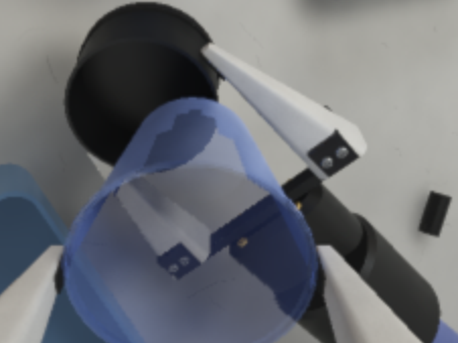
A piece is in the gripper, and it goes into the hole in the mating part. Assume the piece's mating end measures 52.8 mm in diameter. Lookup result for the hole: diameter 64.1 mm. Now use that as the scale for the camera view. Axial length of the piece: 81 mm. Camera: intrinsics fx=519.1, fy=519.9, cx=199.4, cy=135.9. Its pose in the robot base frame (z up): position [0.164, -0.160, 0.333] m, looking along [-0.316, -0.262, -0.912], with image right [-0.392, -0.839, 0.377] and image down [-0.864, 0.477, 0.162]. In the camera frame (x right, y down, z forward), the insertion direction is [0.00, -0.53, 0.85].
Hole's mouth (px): [141, 110]
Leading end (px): [193, 153]
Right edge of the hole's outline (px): [214, 118]
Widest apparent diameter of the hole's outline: 148 px
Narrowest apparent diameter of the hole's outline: 128 px
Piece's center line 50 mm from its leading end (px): [191, 217]
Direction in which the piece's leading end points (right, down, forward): [0.00, -0.42, 0.91]
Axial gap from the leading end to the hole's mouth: 7.2 mm
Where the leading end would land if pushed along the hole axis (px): [193, 144]
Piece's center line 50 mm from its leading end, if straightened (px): [191, 231]

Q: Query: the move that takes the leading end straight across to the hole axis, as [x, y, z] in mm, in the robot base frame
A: [24.7, 14.0, -2.4]

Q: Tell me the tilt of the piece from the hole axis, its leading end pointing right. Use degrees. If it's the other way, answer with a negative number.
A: 1

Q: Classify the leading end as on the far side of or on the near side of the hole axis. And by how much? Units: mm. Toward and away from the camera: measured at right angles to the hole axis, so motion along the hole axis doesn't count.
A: Far side, 14.9 mm

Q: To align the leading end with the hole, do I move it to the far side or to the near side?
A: Near side

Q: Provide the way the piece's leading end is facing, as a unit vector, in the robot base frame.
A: [0.08, -0.44, -0.89]

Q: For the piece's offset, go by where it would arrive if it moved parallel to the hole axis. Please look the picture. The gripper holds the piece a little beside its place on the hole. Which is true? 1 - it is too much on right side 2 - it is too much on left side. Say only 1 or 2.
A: 1

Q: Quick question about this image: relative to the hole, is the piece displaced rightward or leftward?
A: It's displaced rightward.

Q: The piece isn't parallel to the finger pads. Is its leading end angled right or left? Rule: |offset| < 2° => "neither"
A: neither

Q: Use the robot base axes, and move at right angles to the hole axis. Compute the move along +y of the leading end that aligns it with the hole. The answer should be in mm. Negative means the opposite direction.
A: 14.0

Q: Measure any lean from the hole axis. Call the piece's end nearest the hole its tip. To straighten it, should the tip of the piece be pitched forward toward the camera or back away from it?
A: The tip should be pitched forward toward the camera.

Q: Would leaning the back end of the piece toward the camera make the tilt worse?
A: Yes
